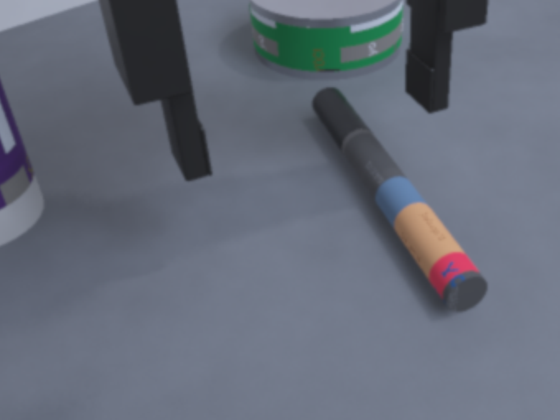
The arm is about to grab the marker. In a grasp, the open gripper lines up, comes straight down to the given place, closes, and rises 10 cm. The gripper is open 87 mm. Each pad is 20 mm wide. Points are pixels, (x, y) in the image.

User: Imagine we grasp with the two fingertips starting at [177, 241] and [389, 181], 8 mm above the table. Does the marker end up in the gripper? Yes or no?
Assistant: No
